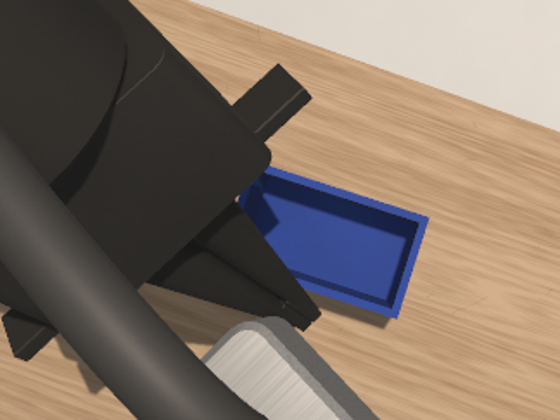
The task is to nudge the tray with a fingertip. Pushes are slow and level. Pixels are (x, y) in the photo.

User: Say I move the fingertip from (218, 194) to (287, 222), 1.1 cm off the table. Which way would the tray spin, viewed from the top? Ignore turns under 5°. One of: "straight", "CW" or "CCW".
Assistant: straight
